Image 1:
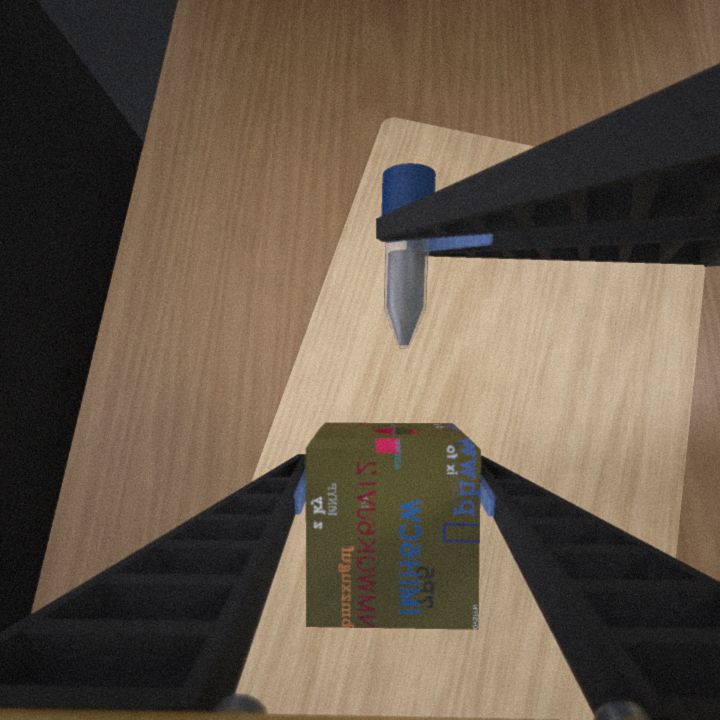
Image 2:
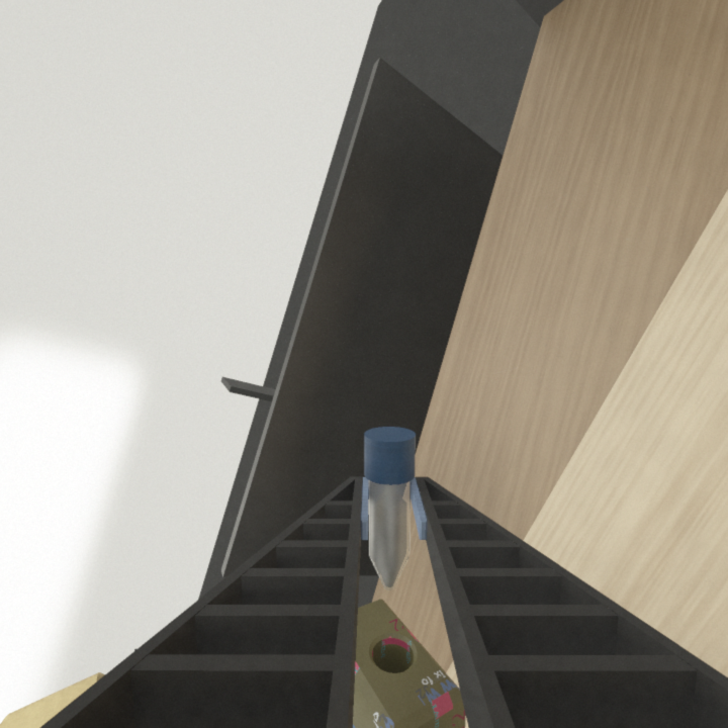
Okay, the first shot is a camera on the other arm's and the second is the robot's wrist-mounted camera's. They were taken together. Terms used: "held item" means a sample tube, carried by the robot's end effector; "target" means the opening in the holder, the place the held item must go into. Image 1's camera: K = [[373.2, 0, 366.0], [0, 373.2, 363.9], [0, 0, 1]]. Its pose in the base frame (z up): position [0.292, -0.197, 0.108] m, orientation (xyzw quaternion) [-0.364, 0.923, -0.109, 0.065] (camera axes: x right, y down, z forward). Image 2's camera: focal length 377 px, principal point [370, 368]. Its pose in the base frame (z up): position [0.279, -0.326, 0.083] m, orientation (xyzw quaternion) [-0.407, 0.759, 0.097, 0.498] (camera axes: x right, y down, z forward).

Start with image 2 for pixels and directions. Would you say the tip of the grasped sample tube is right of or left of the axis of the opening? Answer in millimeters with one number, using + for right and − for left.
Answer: -1.7

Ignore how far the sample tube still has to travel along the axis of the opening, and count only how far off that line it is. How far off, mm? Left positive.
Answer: 1.7 mm

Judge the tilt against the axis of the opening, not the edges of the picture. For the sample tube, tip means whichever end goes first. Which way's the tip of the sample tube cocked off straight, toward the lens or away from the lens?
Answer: Away

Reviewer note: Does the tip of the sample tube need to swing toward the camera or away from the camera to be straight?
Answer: The tip needs to swing 2° toward the camera.

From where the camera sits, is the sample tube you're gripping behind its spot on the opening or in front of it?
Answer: In front
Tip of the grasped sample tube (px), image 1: [403, 348]
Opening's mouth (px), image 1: [396, 428]
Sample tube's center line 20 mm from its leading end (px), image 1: [405, 276]
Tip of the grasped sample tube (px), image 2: [389, 586]
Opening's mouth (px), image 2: [393, 651]
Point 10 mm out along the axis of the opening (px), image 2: [393, 621]
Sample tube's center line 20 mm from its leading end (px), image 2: [389, 524]
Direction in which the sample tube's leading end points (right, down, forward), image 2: [0.00, 0.99, 0.13]
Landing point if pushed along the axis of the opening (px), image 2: [387, 660]
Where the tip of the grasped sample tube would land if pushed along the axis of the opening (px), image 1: [403, 431]
